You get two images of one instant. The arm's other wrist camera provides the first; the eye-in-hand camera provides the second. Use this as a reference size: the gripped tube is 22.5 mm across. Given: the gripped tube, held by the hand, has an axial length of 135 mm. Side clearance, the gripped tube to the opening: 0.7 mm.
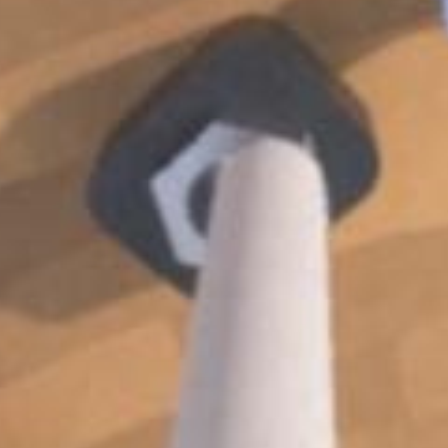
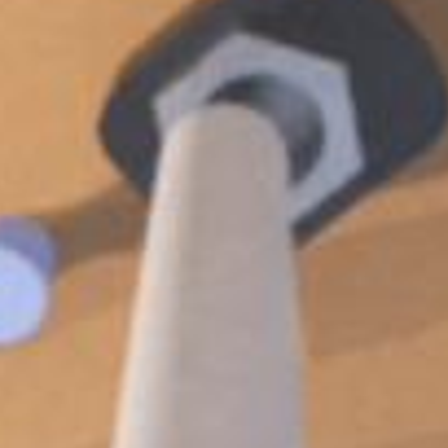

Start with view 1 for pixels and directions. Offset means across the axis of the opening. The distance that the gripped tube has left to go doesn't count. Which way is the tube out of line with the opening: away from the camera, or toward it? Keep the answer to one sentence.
It is out of line toward the camera.
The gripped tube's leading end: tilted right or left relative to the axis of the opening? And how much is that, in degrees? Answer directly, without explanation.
1° right
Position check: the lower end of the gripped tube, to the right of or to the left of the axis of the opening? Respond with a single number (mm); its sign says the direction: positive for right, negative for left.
6
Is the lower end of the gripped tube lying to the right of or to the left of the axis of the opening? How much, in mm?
6 mm right
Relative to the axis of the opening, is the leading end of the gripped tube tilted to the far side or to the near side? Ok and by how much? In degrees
2° to the far side
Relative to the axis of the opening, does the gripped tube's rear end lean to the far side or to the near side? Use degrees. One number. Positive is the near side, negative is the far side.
2
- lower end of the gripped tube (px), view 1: (269,189)
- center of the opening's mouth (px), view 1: (240,205)
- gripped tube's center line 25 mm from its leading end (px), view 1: (266,236)
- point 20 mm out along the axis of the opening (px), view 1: (237,247)
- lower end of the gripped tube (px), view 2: (224,161)
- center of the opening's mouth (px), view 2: (260,134)
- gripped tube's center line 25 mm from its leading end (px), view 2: (221,217)
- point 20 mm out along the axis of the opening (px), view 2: (259,171)
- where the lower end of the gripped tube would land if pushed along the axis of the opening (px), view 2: (224,158)
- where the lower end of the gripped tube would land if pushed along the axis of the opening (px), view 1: (269,185)
